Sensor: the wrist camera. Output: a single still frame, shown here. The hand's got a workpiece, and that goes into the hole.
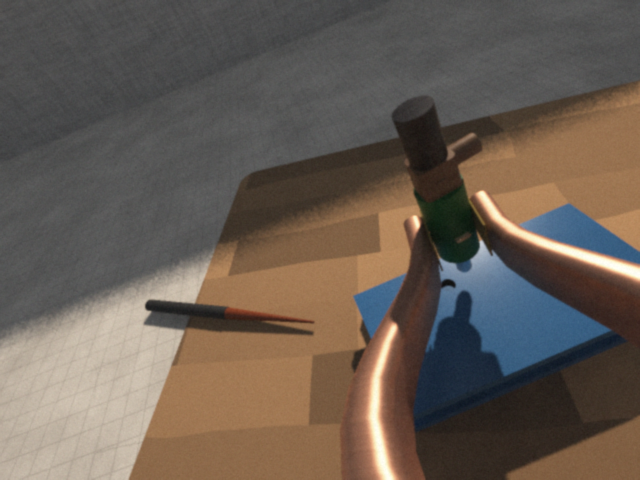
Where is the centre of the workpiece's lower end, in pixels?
x=465, y=268
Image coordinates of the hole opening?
x=448, y=284
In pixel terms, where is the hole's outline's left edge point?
x=440, y=284
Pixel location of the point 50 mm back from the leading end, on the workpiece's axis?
x=435, y=180
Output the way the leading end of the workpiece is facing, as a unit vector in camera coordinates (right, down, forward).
[0.45, 0.63, 0.63]
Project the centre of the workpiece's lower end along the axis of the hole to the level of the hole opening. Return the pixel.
x=465, y=278
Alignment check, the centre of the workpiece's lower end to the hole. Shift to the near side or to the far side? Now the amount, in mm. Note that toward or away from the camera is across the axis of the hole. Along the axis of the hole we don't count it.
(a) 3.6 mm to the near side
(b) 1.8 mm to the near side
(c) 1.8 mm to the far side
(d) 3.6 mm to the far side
a
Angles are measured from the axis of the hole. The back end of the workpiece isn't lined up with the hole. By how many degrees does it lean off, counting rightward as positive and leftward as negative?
-10°
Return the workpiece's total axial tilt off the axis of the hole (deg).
10°
